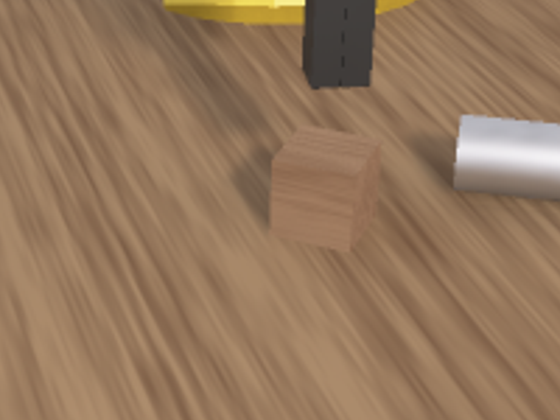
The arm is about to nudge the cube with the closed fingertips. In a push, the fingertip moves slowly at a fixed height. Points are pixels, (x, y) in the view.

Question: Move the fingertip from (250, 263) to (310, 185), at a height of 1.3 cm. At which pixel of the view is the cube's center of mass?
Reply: (325, 187)

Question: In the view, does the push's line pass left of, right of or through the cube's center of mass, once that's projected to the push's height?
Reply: Left of it

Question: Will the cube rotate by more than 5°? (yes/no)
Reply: yes
